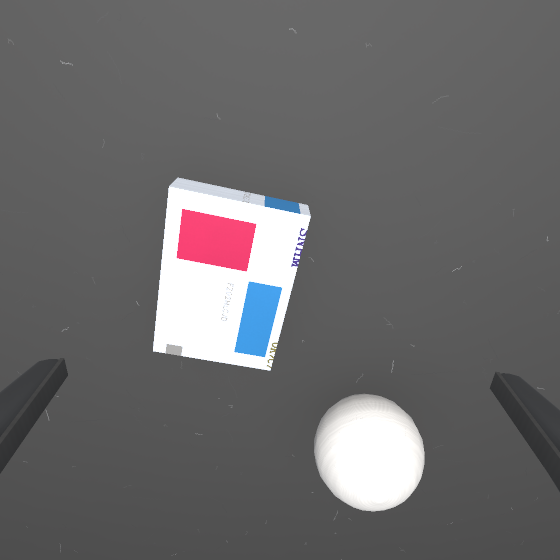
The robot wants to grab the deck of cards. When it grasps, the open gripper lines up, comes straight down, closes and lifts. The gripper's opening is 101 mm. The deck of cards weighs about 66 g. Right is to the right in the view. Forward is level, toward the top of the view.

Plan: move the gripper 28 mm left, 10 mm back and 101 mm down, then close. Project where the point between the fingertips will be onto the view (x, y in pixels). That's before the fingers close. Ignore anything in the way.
[218, 249]

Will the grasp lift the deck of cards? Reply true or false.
true

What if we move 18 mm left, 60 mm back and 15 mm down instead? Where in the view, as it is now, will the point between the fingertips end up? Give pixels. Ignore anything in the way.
[228, 486]

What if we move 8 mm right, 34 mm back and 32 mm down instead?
[305, 389]
